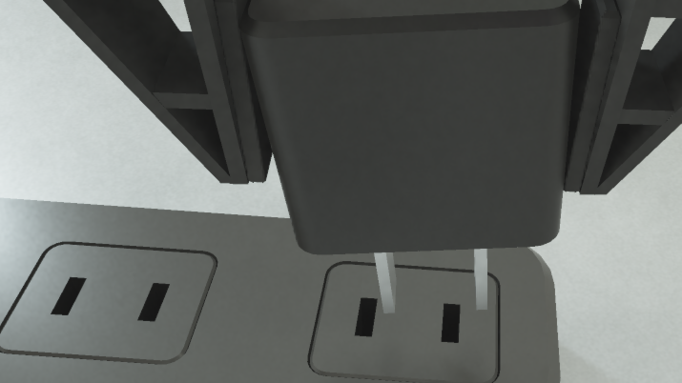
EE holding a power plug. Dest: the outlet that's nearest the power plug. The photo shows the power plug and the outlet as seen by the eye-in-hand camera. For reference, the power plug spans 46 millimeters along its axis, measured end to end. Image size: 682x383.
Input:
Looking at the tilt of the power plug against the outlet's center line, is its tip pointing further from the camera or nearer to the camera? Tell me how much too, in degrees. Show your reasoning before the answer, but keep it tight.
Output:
If it were straight, the power plug would be seen about 40° from end-on
It's seen about 42° from end-on
Its tail end leans 42 - 40 = 2° further from the camera, so its tip points nearer to the camera
Answer: 2° nearer
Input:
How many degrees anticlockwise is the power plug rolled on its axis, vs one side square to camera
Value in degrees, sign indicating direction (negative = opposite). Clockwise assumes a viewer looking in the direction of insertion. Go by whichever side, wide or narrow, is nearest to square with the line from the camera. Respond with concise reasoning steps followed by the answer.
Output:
Across its tip, its midline runs from (385, 297) to (486, 294)
Square to the camera, that would run from (385, 300) to (486, 291)
So it's rolled about 3° clockwise
Answer: -3
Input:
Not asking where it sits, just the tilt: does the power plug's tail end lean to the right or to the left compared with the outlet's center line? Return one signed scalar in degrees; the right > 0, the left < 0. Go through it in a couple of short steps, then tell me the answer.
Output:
Tip at (435, 296)
30 mm back along its center line: (421, 116)
If it were straight, that would be at (446, 119)
The difference has a component of 25.3 px to the left
At about 9.05 px/mm, that's 25.3 / 9.05 = 2.8 mm
Its tail end leans asin(2.8 / 30) = 5° that way, so its tip points to the right
Answer: -5
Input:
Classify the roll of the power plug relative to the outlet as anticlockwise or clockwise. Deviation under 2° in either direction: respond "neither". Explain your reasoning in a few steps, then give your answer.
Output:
Across its tip, its midline runs from (385, 297) to (486, 294)
Matched to the outlet, that would run from (385, 295) to (486, 296)
So it's rolled about 4° anticlockwise
Answer: Anticlockwise
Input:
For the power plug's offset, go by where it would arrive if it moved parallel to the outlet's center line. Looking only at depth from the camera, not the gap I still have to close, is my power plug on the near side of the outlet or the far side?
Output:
It's on the near side.
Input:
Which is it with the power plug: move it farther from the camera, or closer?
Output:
Move it farther from the camera, 1.9 mm.
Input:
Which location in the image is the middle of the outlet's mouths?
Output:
(408, 319)
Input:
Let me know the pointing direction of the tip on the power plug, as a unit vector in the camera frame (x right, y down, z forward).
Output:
[0.04, 0.69, 0.73]
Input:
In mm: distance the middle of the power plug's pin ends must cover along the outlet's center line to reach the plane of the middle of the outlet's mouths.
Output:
8.0 mm
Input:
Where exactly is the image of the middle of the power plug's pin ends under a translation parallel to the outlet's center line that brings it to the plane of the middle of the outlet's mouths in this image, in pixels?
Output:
(433, 330)
